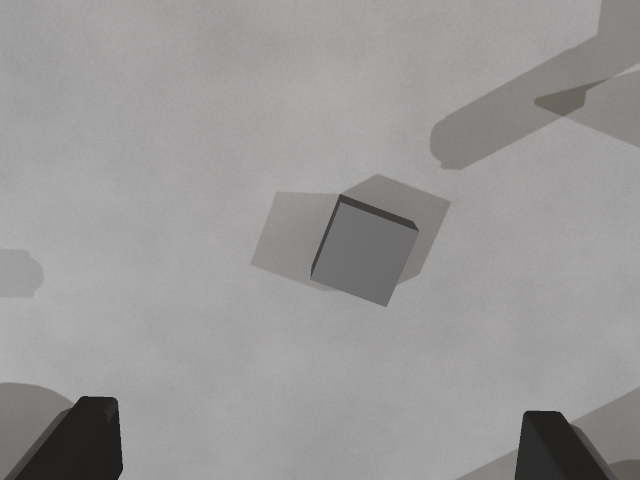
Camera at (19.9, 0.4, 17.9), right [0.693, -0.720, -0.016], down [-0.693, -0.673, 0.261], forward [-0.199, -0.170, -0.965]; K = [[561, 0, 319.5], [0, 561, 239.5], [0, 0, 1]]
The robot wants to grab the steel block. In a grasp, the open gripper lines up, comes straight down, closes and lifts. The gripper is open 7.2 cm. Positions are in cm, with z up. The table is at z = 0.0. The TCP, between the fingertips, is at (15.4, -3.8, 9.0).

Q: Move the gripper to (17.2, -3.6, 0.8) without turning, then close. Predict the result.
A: It's held firmly, and lifts cleanly.

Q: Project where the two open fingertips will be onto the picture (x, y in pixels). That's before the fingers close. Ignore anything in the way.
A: (246, 240) and (475, 247)

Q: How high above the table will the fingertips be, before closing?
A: 0.8 cm
